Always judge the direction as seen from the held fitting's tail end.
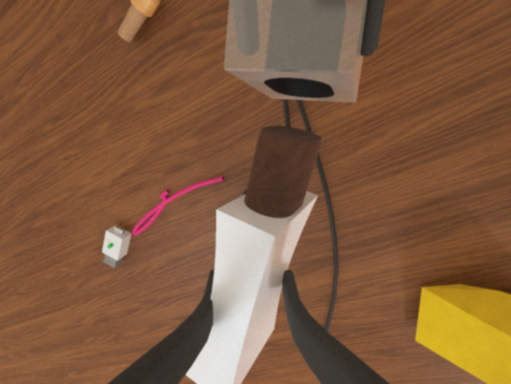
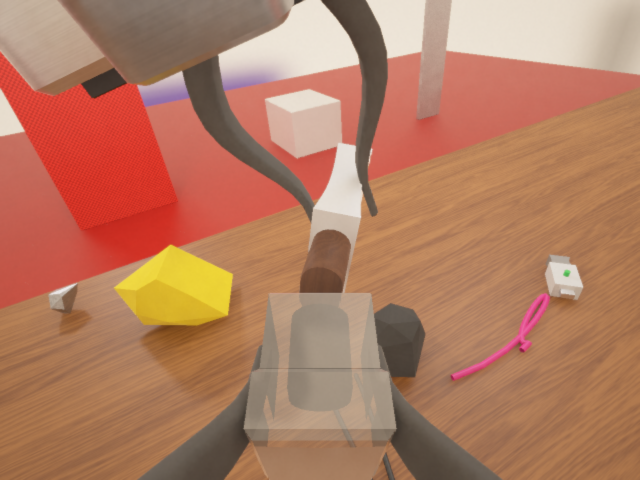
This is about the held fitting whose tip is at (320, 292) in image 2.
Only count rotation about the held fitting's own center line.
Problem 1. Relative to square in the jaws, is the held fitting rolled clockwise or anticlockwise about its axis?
Anticlockwise
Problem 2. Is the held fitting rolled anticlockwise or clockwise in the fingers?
Anticlockwise
